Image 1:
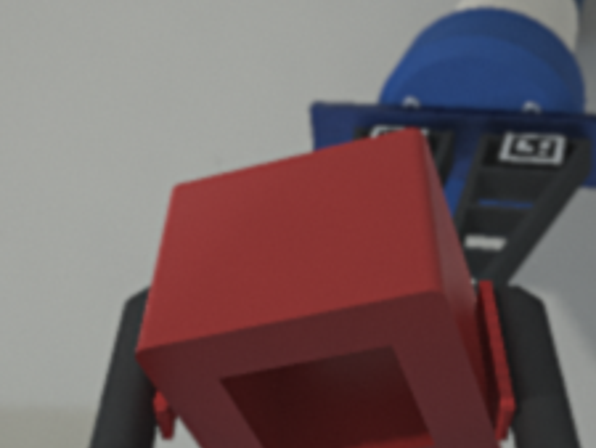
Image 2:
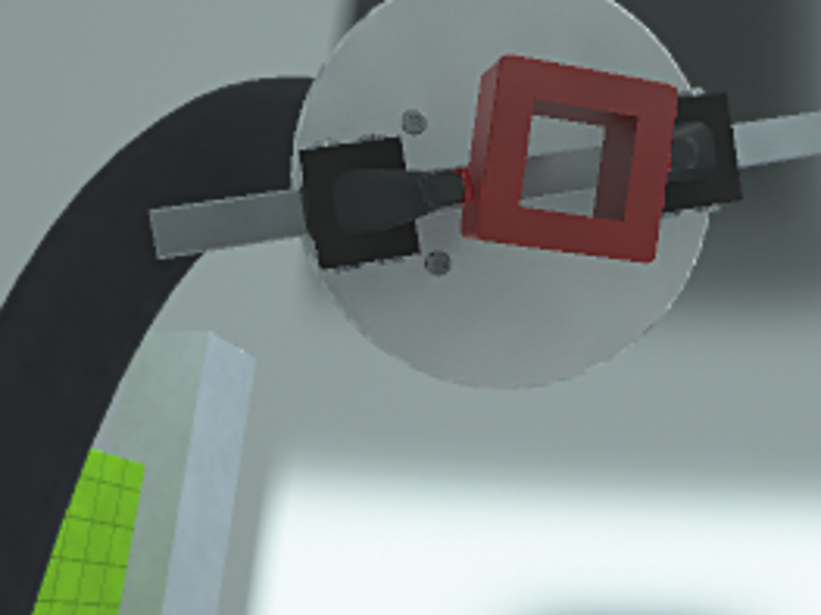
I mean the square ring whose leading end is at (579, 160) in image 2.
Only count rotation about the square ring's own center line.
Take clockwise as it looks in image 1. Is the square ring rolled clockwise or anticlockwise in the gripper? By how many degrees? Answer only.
17 degrees anticlockwise
